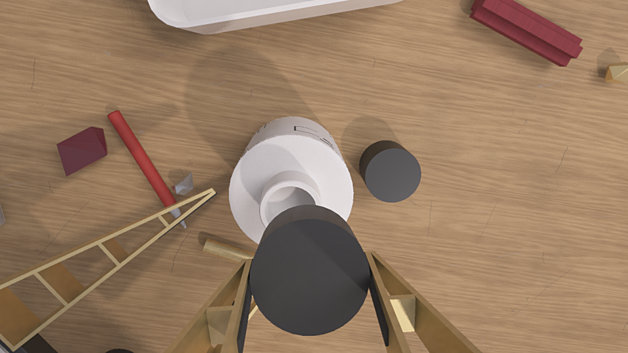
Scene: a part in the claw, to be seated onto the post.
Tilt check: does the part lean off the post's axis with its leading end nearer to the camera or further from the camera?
Further

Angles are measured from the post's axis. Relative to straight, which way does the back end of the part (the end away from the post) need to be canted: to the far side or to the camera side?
Far side
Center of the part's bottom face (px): [308, 252]
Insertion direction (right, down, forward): [-0.04, -0.27, 0.96]
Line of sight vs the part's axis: 15°
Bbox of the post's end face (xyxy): [260, 181, 321, 239]
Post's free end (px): [290, 211]
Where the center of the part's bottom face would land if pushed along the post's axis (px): [305, 207]
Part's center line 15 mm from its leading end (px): [309, 265]
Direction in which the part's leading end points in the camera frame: [-0.03, -0.09, 1.00]

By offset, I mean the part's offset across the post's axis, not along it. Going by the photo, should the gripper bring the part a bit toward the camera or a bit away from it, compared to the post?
A bit away from the camera, 1.9 mm.

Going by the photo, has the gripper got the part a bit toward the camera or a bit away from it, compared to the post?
A bit toward the camera, 1.9 mm.
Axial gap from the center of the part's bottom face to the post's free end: 4.74 cm
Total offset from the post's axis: 0.71 cm
